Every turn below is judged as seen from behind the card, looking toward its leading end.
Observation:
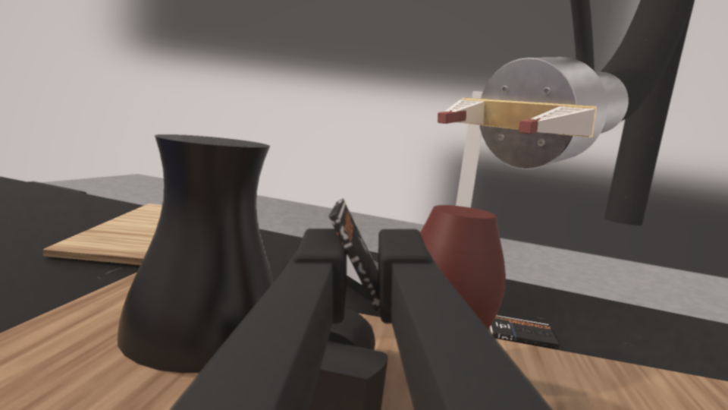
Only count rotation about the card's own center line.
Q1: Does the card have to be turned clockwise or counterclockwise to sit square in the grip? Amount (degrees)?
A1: 26 degrees clockwise

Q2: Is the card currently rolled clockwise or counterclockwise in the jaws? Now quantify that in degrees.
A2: 26 degrees counterclockwise
